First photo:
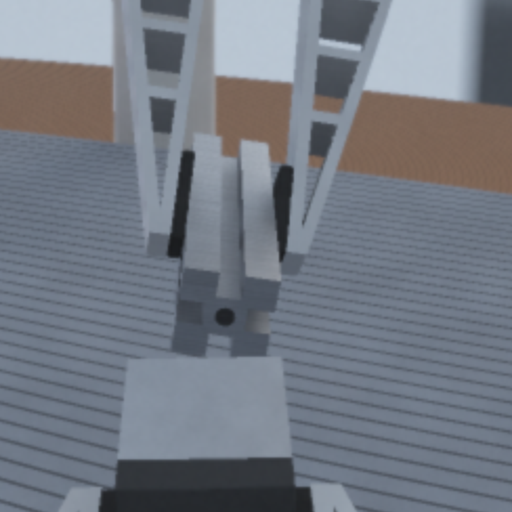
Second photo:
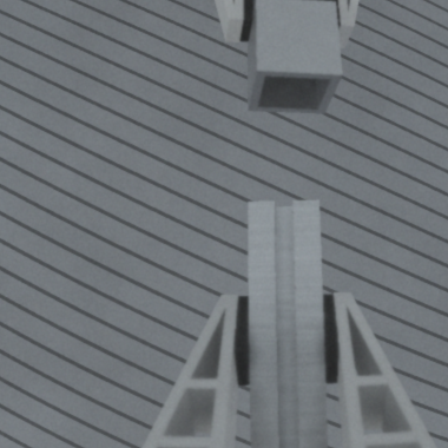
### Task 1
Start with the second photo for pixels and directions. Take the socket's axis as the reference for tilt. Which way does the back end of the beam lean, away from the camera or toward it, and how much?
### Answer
Away from the camera, 2 degrees.

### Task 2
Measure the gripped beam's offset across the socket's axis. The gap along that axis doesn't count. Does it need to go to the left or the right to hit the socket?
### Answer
right

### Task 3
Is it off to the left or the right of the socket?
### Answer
left

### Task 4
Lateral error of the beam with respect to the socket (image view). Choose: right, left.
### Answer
Left

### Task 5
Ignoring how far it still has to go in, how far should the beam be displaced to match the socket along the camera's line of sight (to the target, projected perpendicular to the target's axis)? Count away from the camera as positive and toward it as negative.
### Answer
-1 mm

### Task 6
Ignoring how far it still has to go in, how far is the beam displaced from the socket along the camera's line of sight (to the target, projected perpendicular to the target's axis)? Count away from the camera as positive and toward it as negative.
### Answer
+1 mm

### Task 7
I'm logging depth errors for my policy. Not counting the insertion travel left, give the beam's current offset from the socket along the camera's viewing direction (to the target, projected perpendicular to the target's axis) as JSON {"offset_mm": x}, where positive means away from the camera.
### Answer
{"offset_mm": 1}
